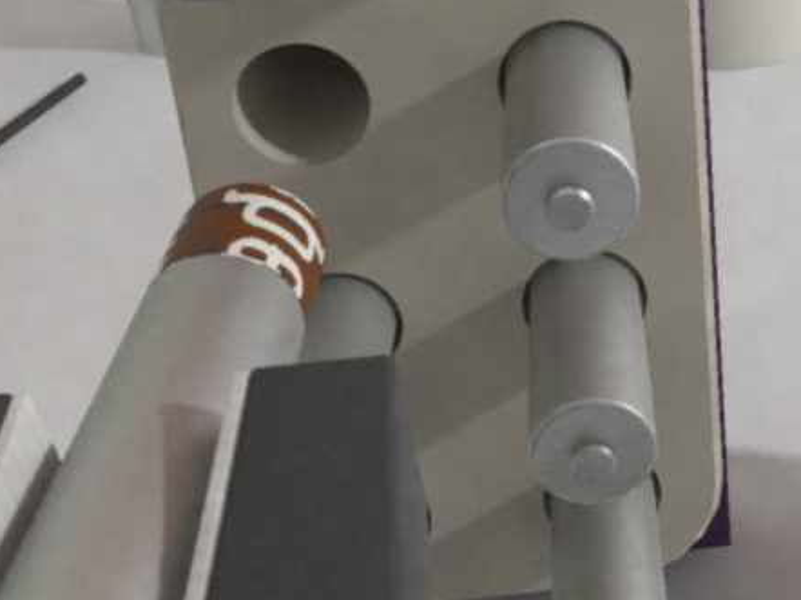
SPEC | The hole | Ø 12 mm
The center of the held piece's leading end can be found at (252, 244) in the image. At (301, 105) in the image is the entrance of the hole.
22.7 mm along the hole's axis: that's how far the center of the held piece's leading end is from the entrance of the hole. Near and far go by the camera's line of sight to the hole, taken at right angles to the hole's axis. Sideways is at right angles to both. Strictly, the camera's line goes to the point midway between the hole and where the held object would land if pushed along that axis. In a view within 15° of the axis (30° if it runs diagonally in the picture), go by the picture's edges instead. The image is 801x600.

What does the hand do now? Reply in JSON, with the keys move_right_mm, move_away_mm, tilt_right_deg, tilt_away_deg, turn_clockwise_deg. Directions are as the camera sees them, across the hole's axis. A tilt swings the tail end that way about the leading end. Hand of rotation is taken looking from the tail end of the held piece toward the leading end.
{"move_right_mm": -0.3, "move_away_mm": 0.4, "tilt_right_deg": 0, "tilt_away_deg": 0, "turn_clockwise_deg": 0}
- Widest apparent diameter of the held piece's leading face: 144 px
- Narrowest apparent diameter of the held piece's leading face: 120 px
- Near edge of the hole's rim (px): (323, 47)
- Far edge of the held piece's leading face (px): (231, 300)
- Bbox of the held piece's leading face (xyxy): [180, 182, 323, 304]
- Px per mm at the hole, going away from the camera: 10.2
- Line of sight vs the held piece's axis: 34°
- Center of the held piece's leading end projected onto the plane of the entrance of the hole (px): (306, 102)
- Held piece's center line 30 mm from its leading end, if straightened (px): (127, 575)
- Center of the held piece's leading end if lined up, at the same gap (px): (247, 248)
